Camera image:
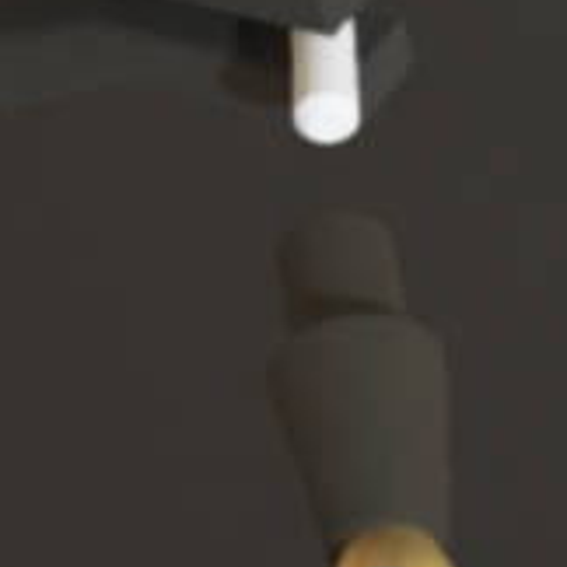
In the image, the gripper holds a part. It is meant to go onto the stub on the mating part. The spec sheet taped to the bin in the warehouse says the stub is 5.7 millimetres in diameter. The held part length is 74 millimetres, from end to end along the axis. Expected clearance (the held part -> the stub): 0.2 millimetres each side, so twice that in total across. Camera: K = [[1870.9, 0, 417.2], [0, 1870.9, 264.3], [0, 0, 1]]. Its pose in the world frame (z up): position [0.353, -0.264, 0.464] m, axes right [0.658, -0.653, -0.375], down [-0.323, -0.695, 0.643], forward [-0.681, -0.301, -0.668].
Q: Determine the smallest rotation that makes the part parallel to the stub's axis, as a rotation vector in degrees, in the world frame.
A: [-7, -2, 2]

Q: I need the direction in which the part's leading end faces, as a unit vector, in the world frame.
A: [-0.32, 0.43, -0.85]

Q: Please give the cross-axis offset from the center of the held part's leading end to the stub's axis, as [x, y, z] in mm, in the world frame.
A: [2.5, 2.4, 0.0]

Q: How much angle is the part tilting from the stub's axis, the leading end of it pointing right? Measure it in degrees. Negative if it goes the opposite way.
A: -6

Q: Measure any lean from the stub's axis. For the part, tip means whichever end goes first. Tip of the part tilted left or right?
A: Left
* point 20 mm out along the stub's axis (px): [333, 282]

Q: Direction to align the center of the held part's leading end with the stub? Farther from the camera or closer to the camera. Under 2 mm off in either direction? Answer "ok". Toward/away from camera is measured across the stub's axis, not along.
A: closer

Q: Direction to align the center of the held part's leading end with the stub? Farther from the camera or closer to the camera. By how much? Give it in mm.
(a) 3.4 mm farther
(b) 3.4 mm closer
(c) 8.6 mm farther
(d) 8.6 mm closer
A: b
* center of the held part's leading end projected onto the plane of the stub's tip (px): [327, 154]
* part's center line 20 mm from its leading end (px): [365, 434]
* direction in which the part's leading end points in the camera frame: [-0.17, -0.74, 0.65]
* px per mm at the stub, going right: 11.1
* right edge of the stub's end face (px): [346, 125]
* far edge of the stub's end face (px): [327, 140]

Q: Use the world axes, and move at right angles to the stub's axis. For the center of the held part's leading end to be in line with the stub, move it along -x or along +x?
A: +x

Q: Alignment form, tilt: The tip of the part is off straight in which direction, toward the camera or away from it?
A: The tip is off straight by 4° toward the camera.

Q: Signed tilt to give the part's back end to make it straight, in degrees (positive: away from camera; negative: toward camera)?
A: -4°
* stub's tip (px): [326, 125]
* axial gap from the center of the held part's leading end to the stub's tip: 12.6 mm
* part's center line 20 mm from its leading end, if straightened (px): [339, 425]
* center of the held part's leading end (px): [331, 250]

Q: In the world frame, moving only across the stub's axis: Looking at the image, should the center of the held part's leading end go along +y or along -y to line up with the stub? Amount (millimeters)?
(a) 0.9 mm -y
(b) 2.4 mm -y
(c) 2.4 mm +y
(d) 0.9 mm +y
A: c
